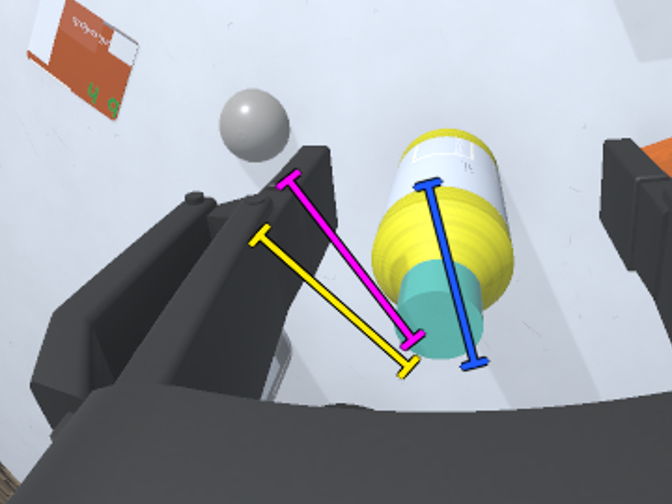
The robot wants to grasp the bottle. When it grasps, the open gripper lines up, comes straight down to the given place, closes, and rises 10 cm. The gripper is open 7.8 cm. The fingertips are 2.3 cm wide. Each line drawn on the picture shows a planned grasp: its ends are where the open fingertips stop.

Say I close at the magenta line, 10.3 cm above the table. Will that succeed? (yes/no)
no
